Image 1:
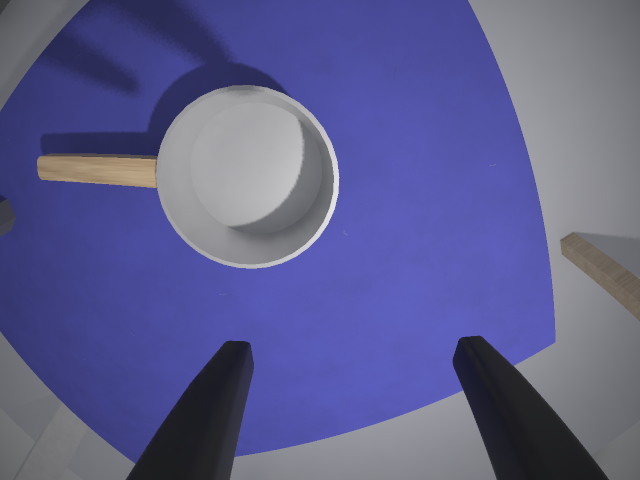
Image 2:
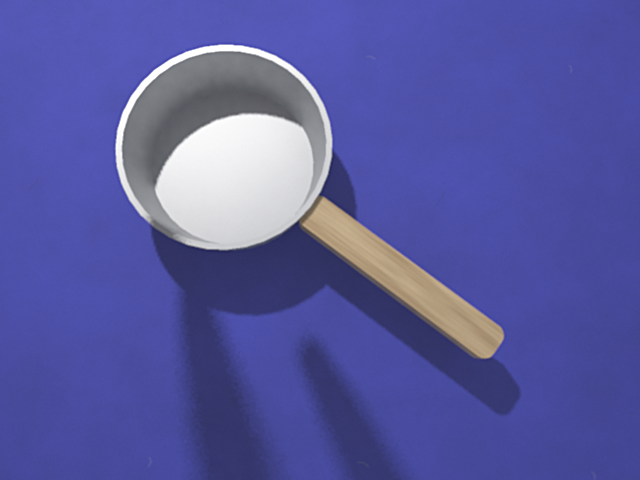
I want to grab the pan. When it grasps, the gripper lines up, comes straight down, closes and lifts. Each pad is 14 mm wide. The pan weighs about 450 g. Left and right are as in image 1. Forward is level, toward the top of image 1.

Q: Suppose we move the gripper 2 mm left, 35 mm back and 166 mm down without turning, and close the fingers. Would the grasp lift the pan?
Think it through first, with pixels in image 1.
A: Open fingertips: [294, 240] and [372, 240]
Their height above the table: 23 mm
Way in: a finger hits the pan at [287, 258].
Answer: No.

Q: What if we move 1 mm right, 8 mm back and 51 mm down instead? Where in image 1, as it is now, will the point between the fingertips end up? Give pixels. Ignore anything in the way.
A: [347, 288]

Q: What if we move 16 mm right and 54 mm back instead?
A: [385, 445]

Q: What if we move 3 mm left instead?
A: [345, 356]

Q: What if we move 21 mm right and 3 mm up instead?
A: [427, 359]

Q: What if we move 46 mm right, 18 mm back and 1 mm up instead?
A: [481, 387]

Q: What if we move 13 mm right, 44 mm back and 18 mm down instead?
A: [377, 399]

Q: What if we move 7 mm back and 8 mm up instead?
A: [356, 389]
